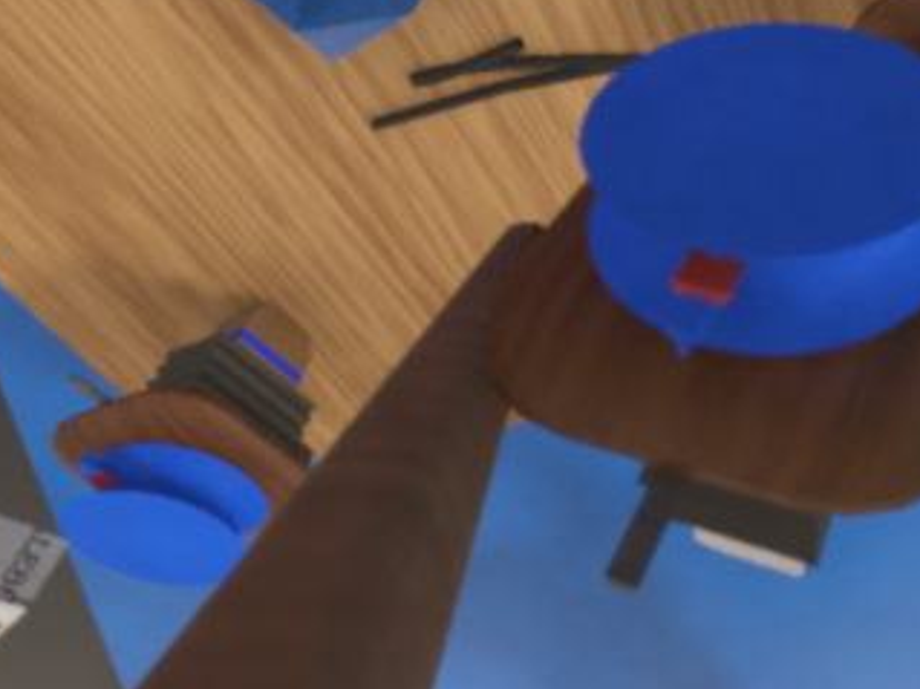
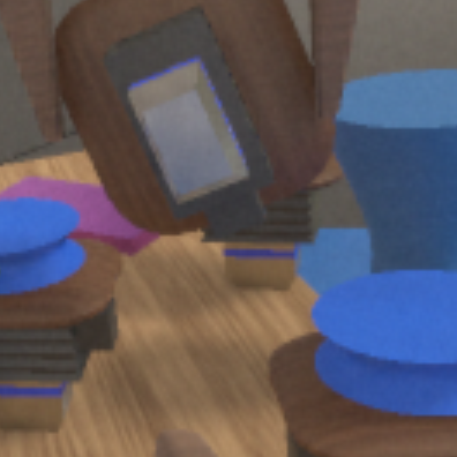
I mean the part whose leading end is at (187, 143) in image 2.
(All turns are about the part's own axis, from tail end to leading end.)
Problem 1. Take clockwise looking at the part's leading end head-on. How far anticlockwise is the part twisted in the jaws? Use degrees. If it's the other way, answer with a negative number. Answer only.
18

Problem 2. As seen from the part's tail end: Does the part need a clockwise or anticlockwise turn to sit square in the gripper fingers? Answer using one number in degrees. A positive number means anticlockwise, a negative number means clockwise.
18

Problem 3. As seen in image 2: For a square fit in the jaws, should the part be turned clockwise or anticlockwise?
Clockwise

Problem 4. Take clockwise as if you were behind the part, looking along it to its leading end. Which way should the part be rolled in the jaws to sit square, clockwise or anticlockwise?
Anticlockwise
